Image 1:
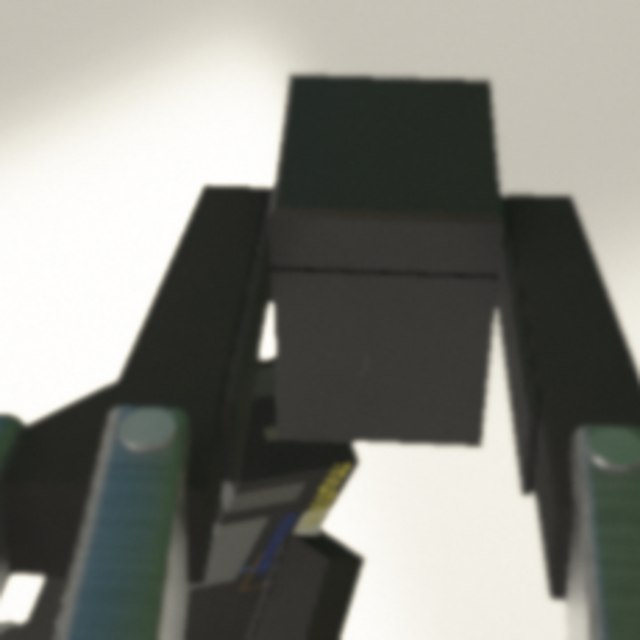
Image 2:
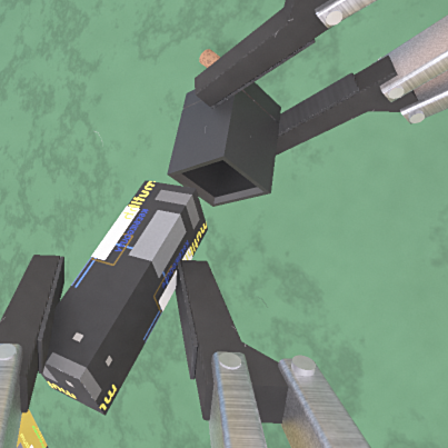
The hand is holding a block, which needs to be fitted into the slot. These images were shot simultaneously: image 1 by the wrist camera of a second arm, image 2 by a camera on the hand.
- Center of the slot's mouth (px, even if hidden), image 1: (381, 361)
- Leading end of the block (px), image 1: (282, 412)
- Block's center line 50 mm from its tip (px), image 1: (195, 582)
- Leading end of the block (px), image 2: (176, 204)
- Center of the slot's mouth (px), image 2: (217, 183)
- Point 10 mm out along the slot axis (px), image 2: (213, 208)
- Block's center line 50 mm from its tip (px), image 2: (96, 332)
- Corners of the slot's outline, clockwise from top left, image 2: (179, 176), (222, 163), (257, 190), (214, 201)
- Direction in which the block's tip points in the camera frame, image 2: [0.50, -0.66, 0.56]
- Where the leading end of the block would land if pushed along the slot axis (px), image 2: (185, 166)
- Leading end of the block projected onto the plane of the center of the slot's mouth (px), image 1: (279, 340)

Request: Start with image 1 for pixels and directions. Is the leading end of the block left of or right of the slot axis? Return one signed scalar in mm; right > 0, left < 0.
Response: -13.9

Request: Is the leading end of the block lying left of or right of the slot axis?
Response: Left

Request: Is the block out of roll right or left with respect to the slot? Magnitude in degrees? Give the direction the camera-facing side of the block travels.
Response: Right, 24 deg

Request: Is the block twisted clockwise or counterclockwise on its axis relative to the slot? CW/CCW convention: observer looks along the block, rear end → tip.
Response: Clockwise

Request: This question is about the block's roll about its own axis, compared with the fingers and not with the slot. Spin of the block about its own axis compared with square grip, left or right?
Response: Left

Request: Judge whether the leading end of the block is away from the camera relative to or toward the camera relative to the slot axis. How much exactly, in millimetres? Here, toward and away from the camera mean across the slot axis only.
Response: Away, 3.7 mm

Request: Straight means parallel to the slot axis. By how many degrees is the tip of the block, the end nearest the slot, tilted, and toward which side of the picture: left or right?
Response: 18° to the right

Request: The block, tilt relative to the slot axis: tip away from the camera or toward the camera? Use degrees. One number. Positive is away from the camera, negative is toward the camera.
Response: -4

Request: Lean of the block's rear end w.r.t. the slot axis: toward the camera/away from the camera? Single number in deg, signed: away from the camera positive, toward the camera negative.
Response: 4

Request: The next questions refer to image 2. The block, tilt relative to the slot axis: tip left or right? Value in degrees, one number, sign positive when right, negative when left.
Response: 15

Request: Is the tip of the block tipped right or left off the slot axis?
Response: Right

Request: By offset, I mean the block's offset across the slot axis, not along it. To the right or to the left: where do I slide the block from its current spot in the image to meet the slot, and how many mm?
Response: To the right, 12.2 mm
